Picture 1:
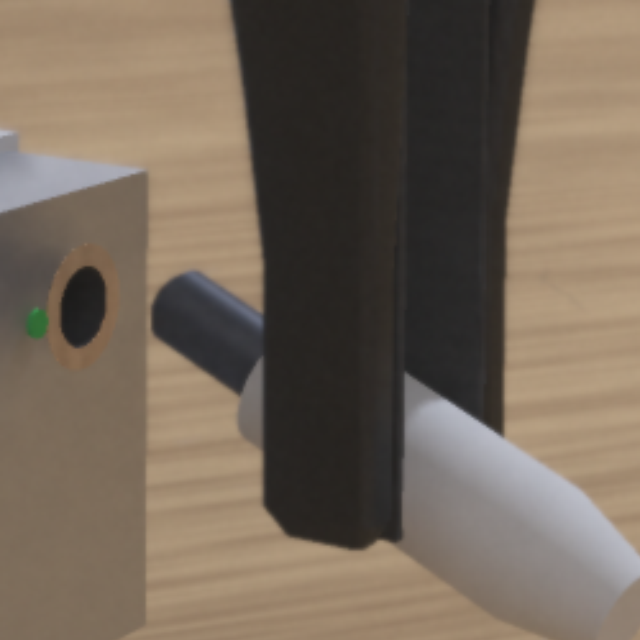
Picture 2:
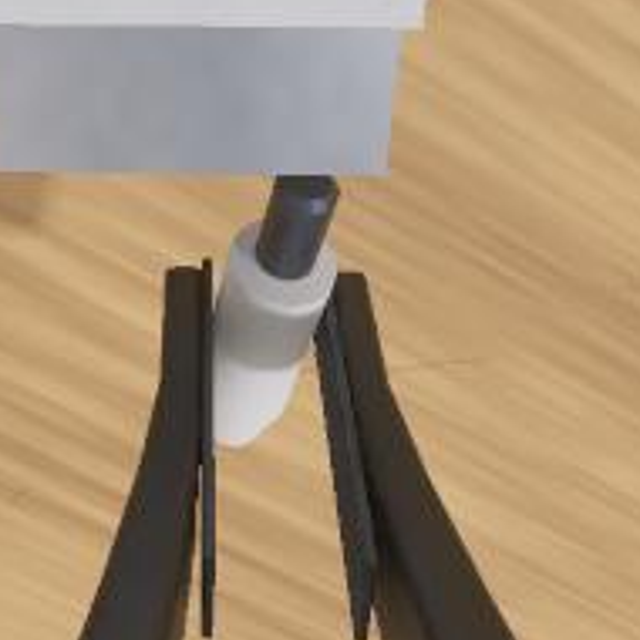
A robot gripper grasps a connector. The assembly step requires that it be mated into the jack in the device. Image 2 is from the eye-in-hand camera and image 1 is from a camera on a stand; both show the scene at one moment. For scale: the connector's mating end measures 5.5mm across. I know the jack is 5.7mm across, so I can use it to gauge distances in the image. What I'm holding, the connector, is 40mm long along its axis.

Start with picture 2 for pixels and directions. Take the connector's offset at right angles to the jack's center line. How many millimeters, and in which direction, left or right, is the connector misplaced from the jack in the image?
4 mm, right
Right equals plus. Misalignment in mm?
4 mm
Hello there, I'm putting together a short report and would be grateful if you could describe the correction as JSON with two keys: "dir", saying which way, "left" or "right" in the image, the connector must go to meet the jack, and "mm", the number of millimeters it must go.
{"dir": "left", "mm": 4}
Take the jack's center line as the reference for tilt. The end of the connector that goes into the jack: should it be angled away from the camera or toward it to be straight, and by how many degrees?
Away from the camera, 20°
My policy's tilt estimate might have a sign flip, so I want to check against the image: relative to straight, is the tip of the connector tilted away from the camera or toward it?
The tip is tilted toward the camera.
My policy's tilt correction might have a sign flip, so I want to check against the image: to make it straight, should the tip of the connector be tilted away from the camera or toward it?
The tip should be tilted away from the camera.
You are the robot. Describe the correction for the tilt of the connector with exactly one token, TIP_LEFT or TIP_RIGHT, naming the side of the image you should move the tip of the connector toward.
TIP_LEFT
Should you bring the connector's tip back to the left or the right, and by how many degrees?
The left, 9°
